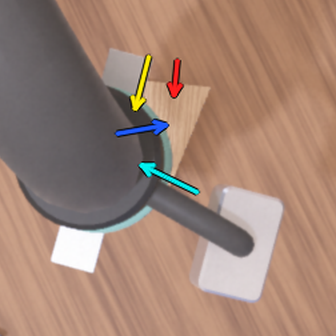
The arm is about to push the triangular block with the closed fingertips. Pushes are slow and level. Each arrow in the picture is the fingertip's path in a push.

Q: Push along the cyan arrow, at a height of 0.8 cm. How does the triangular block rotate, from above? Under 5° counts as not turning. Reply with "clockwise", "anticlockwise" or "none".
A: clockwise
